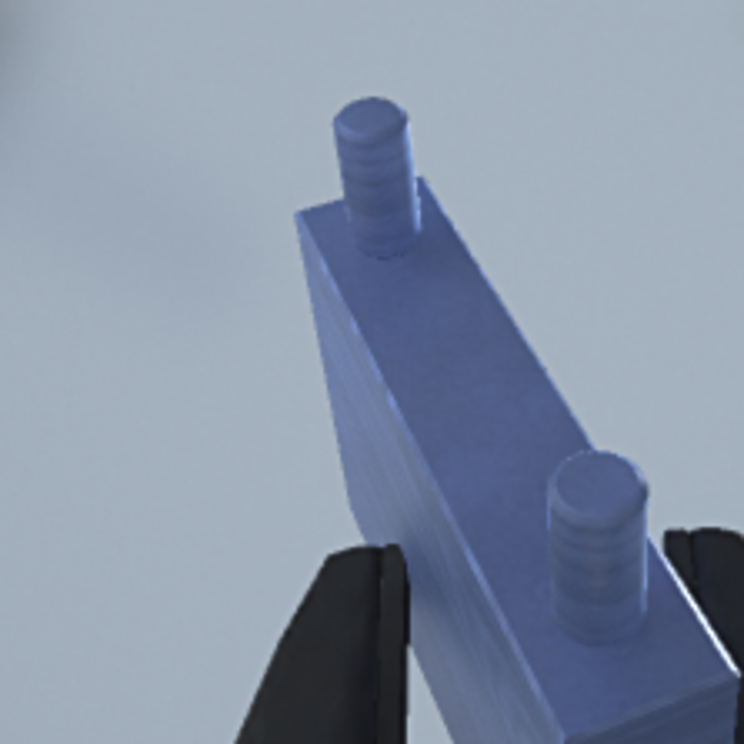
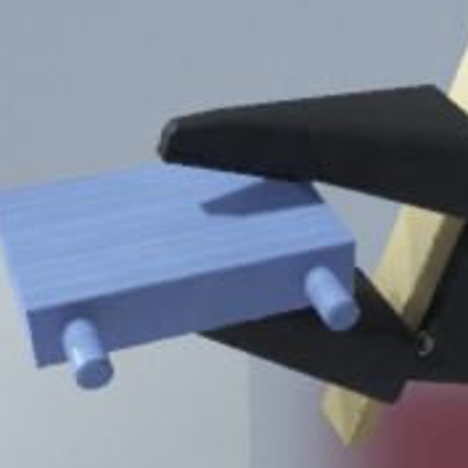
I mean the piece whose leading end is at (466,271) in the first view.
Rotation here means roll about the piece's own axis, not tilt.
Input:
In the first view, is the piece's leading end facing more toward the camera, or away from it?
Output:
Toward

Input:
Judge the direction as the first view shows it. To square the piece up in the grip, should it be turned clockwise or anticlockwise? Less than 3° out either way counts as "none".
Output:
Clockwise

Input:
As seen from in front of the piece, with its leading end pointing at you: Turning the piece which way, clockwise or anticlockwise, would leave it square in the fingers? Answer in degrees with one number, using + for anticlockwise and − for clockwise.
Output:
-21
